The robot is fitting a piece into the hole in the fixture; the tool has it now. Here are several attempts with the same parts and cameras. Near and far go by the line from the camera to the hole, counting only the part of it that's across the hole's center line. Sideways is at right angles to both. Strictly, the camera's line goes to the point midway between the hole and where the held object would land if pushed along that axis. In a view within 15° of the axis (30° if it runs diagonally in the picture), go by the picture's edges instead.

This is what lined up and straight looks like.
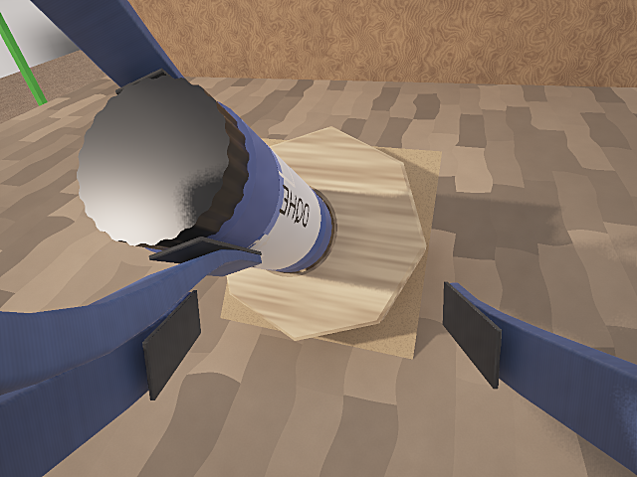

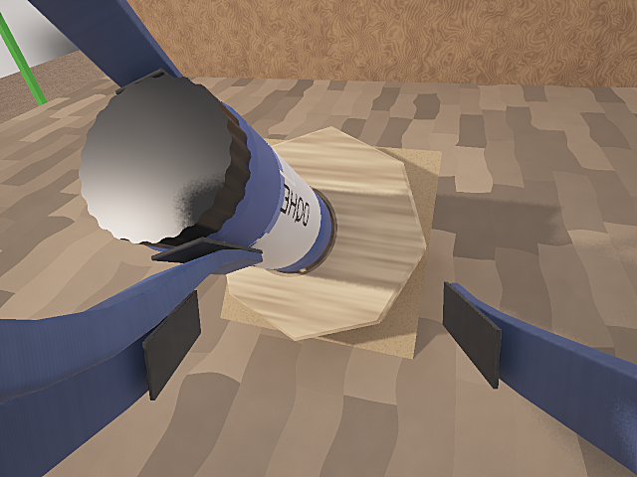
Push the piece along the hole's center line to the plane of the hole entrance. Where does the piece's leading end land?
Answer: (289, 228)
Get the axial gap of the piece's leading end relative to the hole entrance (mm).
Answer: 0.3 mm

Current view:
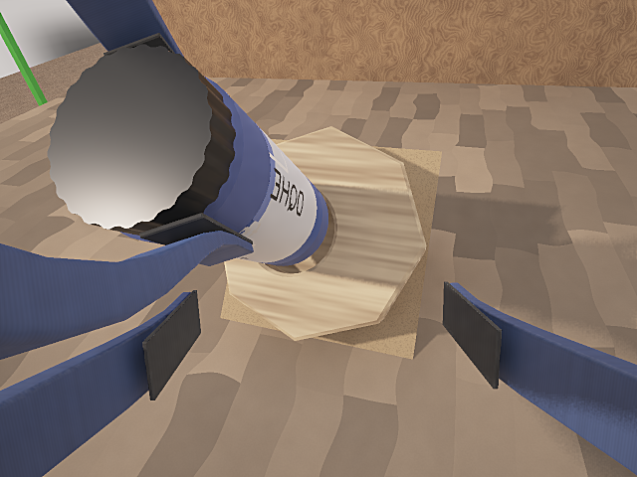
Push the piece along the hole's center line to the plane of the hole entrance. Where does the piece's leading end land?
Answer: (291, 224)
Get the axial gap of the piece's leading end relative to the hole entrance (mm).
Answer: 10.1 mm

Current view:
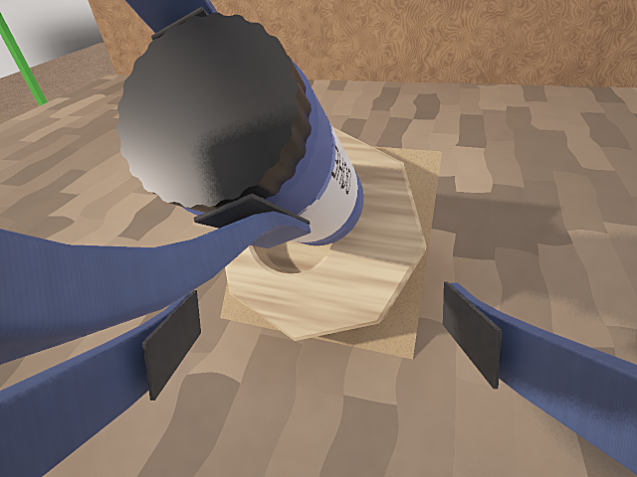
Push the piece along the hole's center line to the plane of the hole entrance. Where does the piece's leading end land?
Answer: (322, 204)
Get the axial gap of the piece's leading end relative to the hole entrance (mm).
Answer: 9.5 mm

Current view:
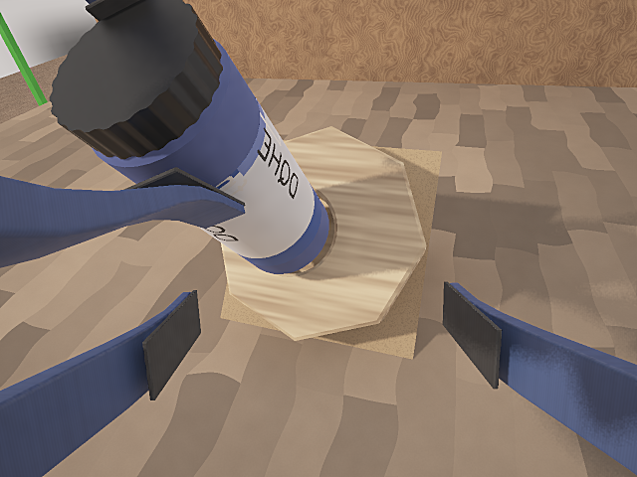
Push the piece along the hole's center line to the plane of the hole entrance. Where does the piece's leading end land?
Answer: (292, 234)
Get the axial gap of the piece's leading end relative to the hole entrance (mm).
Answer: 10.1 mm

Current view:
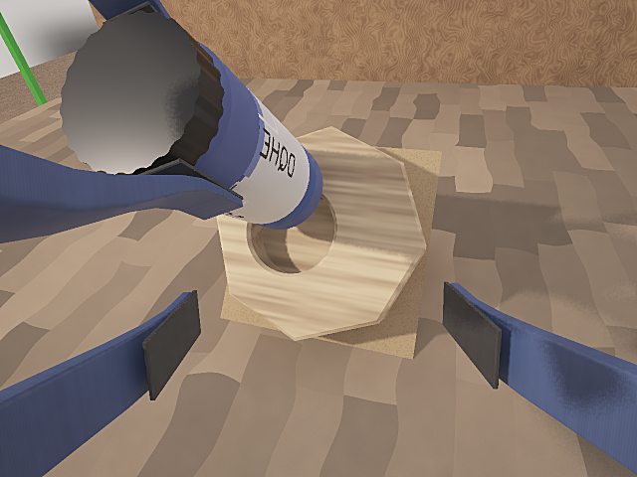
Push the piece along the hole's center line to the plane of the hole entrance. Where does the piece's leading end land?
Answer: (283, 188)
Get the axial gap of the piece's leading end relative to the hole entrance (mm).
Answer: 2.0 mm

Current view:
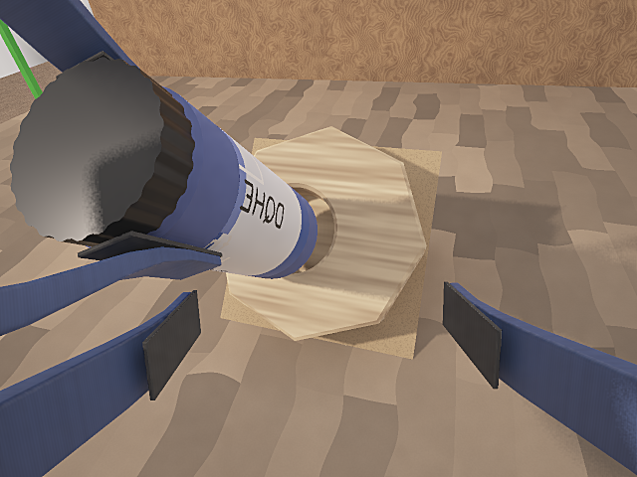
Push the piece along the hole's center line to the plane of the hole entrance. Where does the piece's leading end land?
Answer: (282, 236)
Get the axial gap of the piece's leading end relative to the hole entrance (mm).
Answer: 12.7 mm

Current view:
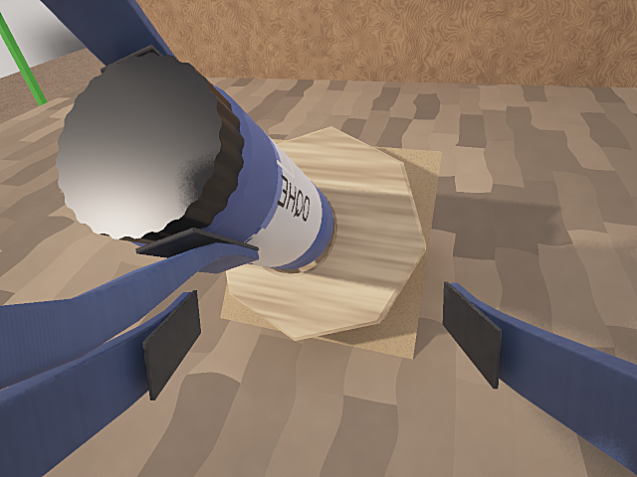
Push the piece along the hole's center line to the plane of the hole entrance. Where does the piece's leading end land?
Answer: (294, 227)
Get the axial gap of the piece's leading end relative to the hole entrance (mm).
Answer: 9.6 mm
